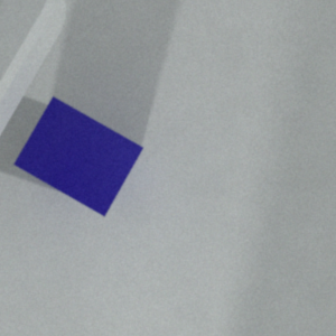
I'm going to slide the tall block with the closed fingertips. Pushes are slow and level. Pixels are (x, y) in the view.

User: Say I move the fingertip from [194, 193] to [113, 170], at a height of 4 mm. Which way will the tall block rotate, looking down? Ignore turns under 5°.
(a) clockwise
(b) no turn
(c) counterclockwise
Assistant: b
